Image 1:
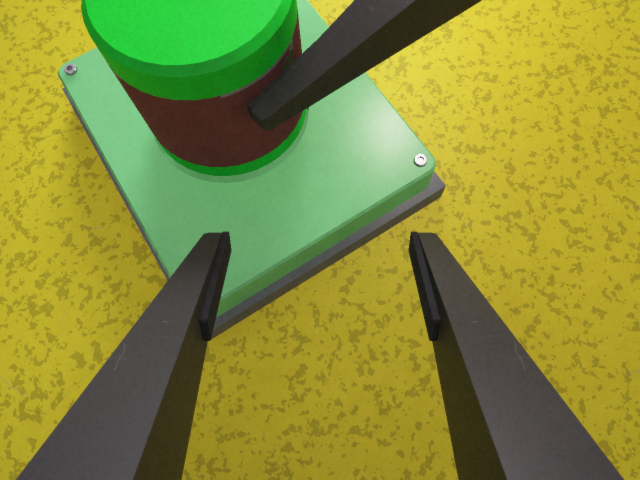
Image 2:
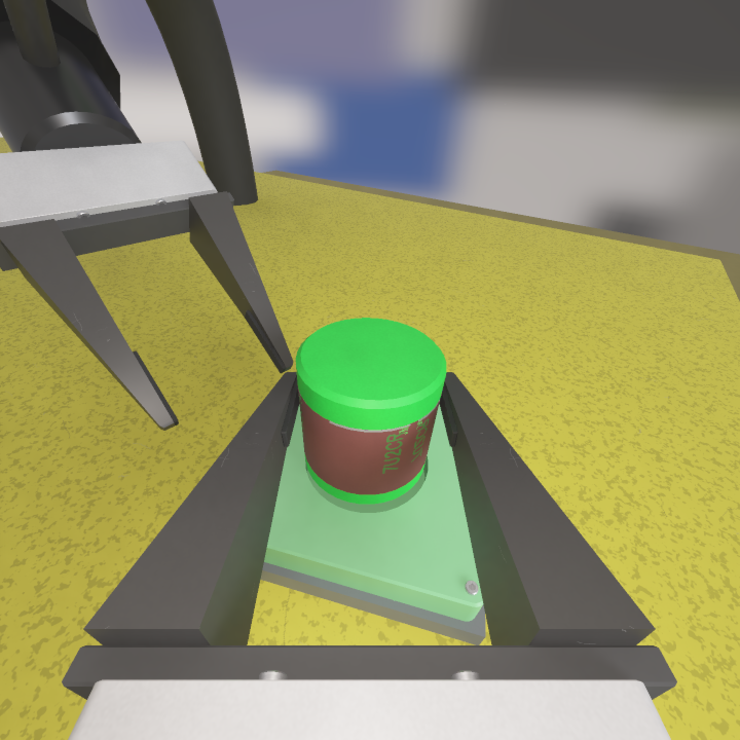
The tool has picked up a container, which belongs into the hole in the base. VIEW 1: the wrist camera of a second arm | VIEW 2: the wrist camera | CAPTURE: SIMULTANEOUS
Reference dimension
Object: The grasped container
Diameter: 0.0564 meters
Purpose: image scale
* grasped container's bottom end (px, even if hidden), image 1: (230, 109)
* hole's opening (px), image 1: (230, 111)
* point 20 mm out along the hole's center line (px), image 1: (218, 77)
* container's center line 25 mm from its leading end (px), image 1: (214, 64)
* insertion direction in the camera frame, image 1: [0.03, 0.33, 0.94]
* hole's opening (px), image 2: (367, 456)
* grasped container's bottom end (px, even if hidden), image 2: (365, 453)
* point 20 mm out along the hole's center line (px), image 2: (369, 428)
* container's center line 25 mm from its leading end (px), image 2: (367, 415)
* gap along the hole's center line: 0.0026 m
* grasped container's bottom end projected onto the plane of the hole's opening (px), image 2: (365, 456)
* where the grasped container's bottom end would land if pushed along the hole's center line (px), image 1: (231, 113)
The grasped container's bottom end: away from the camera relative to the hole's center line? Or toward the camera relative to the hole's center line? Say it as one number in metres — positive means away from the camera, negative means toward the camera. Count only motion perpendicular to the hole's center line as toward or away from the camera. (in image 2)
0.0001
